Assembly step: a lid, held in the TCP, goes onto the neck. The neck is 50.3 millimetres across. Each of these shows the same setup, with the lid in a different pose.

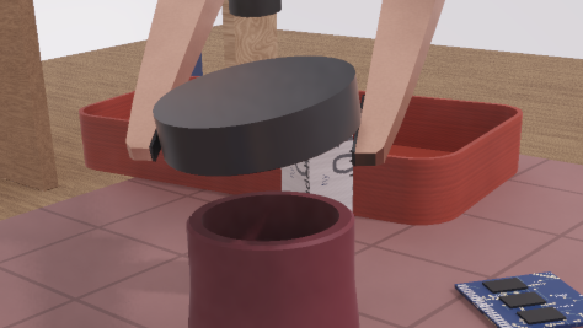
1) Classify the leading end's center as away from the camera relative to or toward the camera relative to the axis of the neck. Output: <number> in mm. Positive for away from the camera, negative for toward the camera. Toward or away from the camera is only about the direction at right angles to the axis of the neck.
-8.1
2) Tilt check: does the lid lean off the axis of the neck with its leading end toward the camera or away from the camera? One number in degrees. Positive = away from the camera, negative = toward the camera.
+5
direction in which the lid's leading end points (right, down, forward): [0.19, 0.85, 0.50]

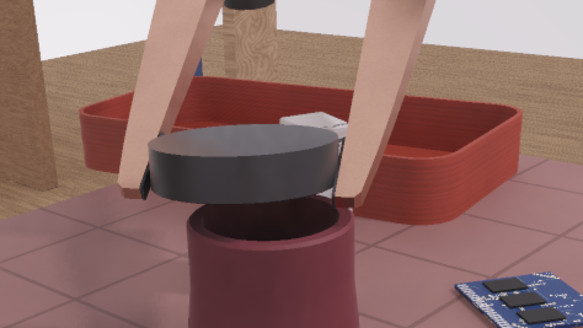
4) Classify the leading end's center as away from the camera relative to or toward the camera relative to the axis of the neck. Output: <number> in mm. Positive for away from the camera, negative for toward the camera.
+4.6
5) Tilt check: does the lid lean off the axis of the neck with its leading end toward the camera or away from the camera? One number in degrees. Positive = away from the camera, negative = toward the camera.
-6
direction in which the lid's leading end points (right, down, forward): [0.04, 0.94, 0.35]

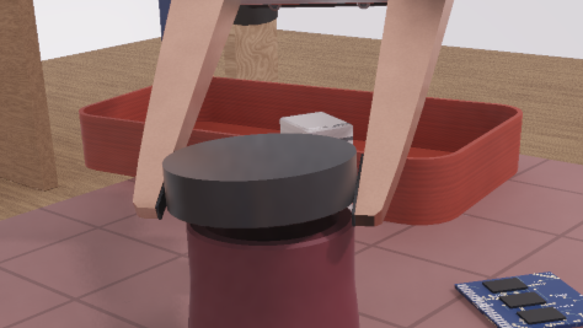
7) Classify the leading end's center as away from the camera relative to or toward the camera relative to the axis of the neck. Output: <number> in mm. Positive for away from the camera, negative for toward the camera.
-2.1
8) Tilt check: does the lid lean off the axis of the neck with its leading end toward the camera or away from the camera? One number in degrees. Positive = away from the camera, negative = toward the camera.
-2
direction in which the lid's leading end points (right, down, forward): [0.07, 0.92, 0.40]

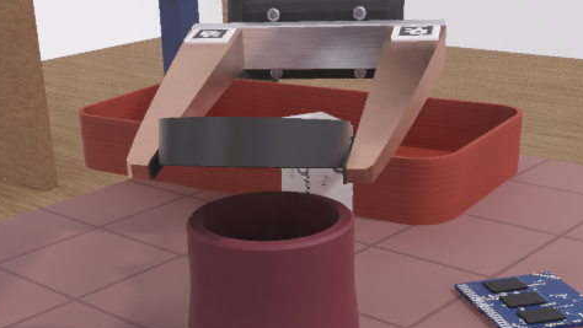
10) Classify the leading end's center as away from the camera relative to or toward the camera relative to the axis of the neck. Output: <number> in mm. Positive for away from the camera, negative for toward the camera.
+3.6
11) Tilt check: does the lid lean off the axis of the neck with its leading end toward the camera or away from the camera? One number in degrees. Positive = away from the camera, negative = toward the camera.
-16
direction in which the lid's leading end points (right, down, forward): [-0.01, 0.98, 0.18]

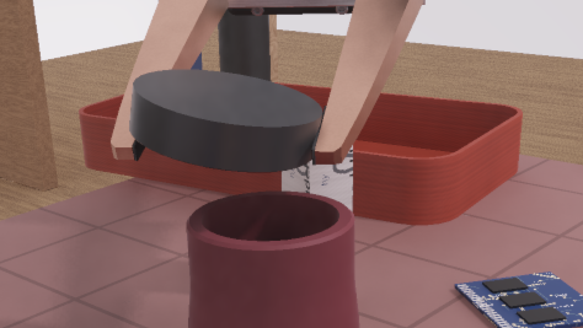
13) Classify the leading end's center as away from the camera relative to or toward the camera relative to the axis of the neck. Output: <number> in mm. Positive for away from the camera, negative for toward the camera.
+11.3
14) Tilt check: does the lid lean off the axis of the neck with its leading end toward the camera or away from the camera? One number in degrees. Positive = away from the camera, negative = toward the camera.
+3
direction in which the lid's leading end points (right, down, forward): [-0.15, 0.87, 0.47]

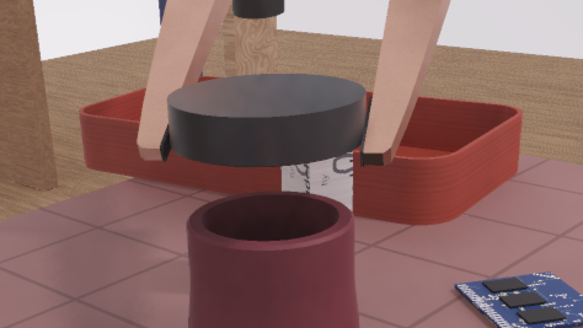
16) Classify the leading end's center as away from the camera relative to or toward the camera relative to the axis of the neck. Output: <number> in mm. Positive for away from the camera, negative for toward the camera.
0.0
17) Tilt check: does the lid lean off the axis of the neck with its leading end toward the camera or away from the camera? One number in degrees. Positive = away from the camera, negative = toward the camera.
0
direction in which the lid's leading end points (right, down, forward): [0.04, 0.90, 0.43]

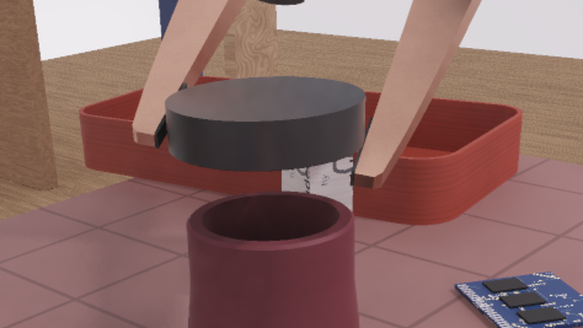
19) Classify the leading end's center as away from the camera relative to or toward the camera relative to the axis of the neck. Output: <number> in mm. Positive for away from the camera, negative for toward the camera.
-2.6
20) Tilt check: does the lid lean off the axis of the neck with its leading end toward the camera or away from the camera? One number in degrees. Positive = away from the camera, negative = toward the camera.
0
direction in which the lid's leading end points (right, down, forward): [0.04, 0.90, 0.43]

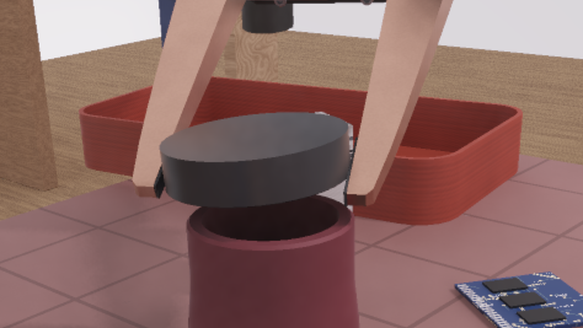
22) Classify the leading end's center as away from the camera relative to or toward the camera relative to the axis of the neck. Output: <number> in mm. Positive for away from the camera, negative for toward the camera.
+6.8
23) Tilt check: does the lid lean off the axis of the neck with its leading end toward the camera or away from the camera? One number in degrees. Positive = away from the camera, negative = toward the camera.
-1
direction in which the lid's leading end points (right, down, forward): [0.11, 0.90, 0.41]
